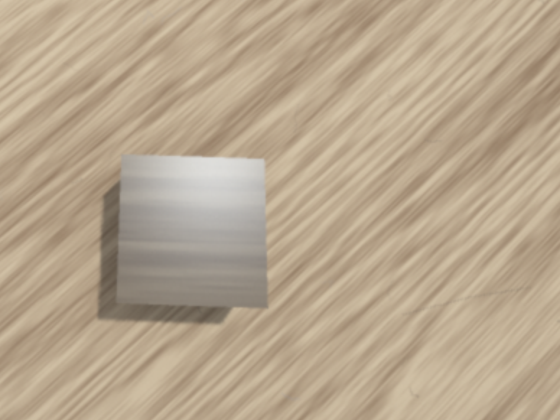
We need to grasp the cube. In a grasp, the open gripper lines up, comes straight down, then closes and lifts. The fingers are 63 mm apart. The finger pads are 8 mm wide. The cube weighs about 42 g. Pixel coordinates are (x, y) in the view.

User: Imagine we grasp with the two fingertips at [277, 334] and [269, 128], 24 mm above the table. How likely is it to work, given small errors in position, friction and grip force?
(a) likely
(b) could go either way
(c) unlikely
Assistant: b
